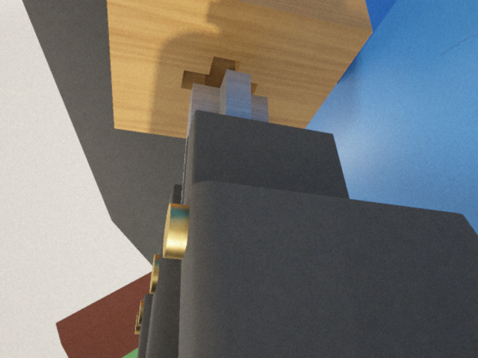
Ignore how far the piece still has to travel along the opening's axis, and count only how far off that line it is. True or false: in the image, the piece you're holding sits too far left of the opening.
False
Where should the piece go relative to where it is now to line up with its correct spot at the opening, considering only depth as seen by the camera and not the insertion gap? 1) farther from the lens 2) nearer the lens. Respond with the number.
1
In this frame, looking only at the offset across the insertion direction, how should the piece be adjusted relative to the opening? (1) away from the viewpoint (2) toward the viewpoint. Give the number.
1
